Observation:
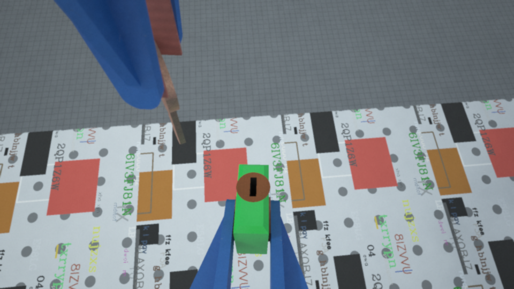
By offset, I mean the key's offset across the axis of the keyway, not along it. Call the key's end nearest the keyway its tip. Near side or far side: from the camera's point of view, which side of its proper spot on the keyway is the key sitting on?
Far side

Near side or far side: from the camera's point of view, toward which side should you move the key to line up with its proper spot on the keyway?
Near side

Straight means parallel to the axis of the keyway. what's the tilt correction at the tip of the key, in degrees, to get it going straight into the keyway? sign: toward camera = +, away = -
+3°

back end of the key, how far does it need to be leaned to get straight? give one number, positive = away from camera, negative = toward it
+3°

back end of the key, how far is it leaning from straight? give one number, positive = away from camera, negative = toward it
-3°

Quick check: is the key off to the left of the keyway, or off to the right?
It's off to the left.

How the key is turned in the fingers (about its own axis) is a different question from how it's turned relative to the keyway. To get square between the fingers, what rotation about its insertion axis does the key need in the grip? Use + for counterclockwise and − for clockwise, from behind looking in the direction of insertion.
-30°

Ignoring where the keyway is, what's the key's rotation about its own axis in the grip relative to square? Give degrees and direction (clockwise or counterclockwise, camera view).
30° counterclockwise

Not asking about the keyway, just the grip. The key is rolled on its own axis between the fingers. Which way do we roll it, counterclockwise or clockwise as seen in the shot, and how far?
Clockwise, 30°

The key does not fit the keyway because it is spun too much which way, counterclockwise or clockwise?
counterclockwise

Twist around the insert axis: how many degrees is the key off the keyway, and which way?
30°, counterclockwise
